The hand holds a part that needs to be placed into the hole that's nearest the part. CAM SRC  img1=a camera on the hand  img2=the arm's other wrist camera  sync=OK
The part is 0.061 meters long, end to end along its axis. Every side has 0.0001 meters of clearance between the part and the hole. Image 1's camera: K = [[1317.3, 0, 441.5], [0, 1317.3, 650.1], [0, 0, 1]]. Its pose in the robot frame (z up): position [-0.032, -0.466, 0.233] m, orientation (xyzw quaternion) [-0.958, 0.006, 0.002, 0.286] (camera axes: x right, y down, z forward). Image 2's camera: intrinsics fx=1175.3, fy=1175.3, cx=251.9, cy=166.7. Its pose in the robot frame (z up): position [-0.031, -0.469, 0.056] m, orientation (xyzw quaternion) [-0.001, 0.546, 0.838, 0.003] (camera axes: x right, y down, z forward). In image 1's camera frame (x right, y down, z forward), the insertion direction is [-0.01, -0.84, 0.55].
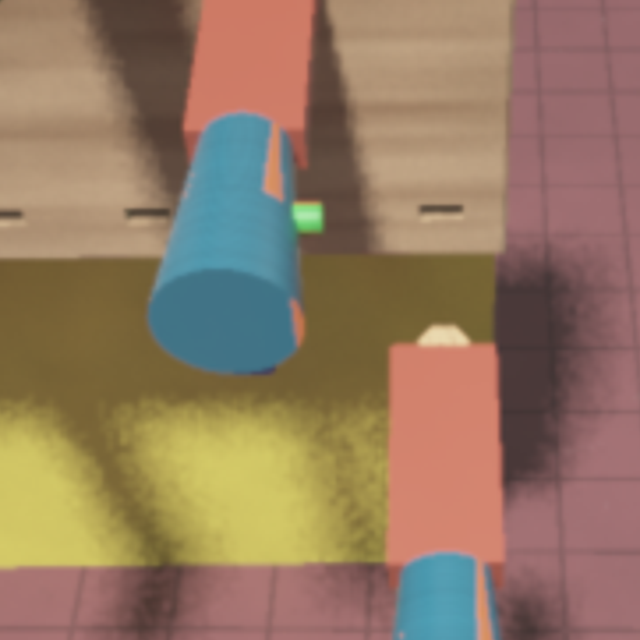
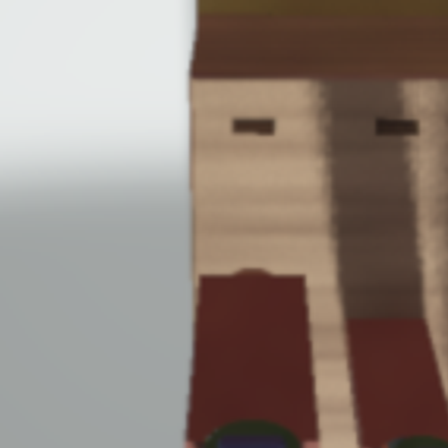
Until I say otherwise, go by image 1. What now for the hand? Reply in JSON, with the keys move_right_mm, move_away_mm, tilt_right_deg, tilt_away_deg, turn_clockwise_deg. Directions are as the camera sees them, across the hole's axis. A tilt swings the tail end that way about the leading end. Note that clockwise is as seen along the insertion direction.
{"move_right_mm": 0.0, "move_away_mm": 6.6, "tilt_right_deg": 0, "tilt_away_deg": -1, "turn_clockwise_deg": 0}
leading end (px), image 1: (443, 329)
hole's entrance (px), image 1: (441, 212)
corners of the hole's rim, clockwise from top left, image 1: (418, 205), (463, 204), (463, 219), (419, 220)
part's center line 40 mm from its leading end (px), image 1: (446, 606)
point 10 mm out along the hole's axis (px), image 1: (442, 262)
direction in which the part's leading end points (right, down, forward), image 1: [-0.01, -0.84, 0.53]
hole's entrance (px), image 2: (253, 126)
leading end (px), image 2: (252, 272)
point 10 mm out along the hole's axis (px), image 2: (253, 155)
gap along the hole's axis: 29.6 mm
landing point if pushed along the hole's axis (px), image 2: (253, 170)
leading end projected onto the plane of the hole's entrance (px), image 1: (441, 171)
